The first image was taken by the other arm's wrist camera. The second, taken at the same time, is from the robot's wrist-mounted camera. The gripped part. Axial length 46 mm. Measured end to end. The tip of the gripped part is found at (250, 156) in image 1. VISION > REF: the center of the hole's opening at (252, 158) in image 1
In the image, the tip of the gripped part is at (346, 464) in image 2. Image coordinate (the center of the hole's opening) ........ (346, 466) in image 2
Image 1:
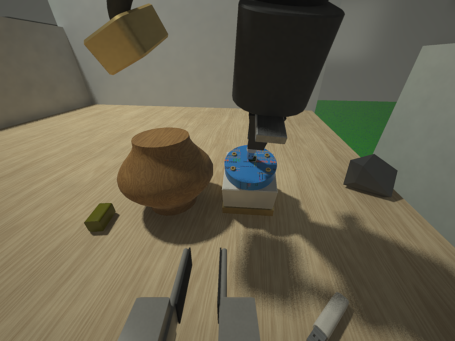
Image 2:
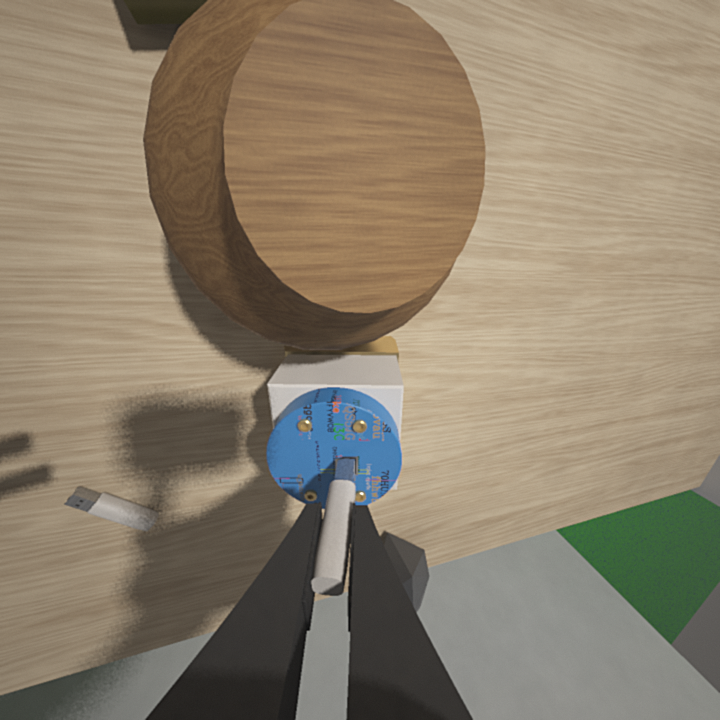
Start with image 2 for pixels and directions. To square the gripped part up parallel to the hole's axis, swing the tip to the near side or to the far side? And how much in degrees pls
5.3° to the far side

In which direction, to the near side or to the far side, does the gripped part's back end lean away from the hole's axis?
far side

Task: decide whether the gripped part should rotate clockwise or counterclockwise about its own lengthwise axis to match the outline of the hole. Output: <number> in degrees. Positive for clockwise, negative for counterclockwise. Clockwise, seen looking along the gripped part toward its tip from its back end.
-0.5
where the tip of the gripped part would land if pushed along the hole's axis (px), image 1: (249, 158)
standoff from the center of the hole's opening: 2.6 mm

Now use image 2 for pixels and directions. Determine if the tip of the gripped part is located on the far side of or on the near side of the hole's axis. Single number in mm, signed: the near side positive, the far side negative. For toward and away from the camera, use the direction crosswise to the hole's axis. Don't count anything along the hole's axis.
3.0
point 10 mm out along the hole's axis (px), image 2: (345, 483)
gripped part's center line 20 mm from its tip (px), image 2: (340, 506)
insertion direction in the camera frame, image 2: [0.02, -0.38, 0.92]
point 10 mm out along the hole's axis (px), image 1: (253, 152)
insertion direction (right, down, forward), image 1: [0.03, 0.65, 0.76]
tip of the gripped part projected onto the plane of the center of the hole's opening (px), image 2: (347, 460)

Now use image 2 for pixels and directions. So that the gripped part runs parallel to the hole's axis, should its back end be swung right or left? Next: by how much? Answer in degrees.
2.8° right
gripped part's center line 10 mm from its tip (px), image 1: (251, 151)
